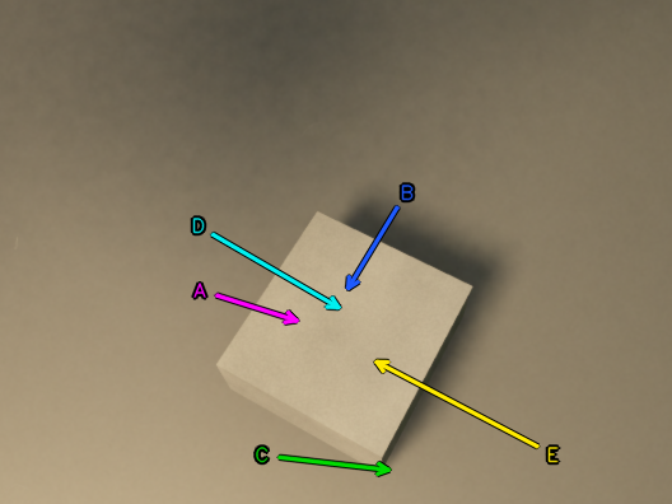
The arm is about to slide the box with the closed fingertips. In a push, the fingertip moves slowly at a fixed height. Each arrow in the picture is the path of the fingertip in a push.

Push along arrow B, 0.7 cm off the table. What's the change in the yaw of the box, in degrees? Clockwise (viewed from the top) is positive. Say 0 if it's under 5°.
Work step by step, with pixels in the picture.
The push goes from (397, 207) to (348, 288).
In the picture, it goes mostly down.
The center of mass is at (348, 339). Projected to the push's height, it's at (348, 345).
The push's line passes left of the center of mass.
Pushing down, left of the center of mass, turns it counterclockwise.
Answer: -23
